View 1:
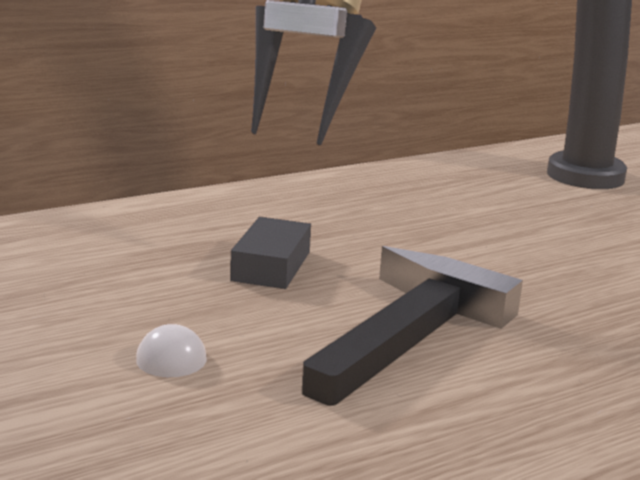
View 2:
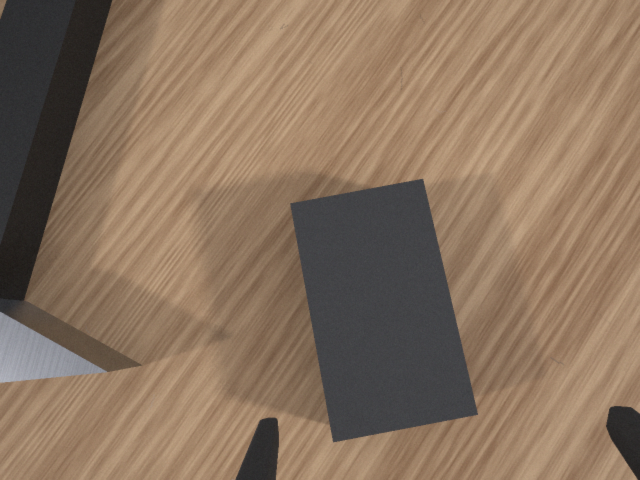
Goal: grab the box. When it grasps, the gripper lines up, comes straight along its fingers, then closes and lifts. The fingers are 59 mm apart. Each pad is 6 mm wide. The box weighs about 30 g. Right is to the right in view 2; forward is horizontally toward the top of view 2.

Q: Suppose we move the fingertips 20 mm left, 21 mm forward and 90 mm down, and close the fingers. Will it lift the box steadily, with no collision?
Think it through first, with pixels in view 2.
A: Open fingertips: (251, 320) and (411, 314)
Their height above the table: 20 mm
Way in: a finger hits the box at (421, 334).
Answer: No
